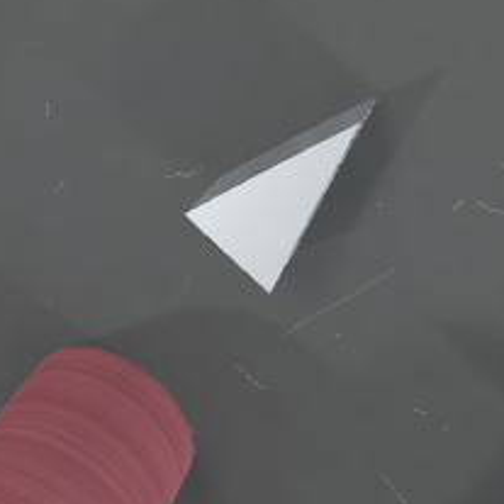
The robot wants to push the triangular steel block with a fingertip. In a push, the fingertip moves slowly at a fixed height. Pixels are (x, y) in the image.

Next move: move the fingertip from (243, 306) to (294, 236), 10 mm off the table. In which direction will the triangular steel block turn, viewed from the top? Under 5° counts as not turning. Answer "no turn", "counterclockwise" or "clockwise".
counterclockwise
